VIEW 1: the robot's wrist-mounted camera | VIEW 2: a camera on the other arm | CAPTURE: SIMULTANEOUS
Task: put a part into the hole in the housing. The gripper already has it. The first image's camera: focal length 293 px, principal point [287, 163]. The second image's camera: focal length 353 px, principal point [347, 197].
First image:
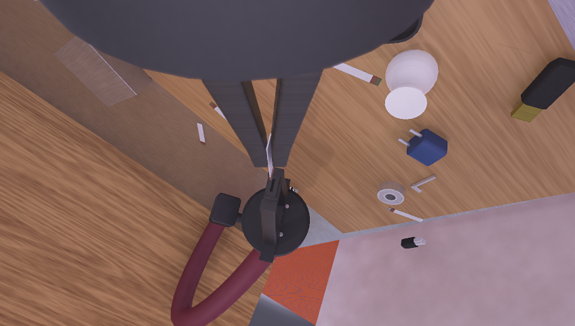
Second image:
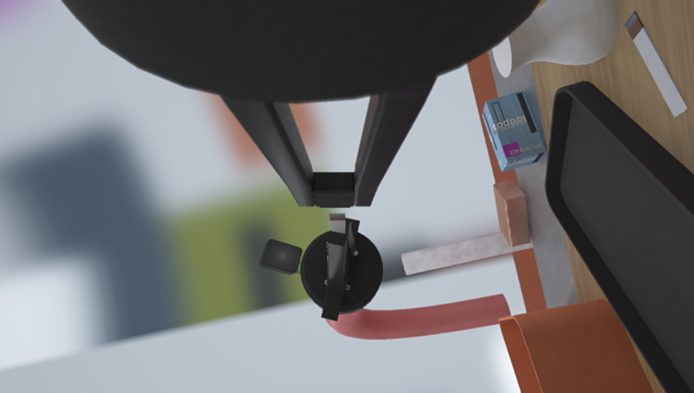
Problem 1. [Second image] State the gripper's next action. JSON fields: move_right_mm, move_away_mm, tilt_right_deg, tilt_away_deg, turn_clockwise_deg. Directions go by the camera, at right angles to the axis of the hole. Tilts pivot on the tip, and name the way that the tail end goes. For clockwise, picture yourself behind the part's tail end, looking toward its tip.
{"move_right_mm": -0.4, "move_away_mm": -0.3, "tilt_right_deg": 0, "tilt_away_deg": 0, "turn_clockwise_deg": 0}
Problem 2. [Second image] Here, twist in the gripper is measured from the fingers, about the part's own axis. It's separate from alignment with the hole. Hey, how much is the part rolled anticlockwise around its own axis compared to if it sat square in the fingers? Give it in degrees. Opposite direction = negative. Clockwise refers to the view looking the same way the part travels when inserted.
-13.0
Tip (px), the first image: [272, 175]
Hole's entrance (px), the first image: [272, 185]
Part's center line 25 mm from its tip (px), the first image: [270, 162]
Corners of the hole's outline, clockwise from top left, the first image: [272, 178], [275, 179], [272, 191], [269, 191]
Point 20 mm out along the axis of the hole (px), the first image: [271, 176]
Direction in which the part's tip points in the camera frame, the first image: [-0.02, 0.37, 0.93]
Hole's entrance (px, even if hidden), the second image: [335, 201]
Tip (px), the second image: [337, 214]
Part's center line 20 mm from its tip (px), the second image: [337, 224]
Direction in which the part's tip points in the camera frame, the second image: [0.00, -0.38, -0.92]
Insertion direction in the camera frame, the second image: [0.00, -0.38, -0.92]
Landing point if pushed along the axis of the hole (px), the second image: [336, 200]
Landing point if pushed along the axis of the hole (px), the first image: [273, 184]
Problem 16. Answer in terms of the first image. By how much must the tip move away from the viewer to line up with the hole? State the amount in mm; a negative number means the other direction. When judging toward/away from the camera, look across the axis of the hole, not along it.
-0.2
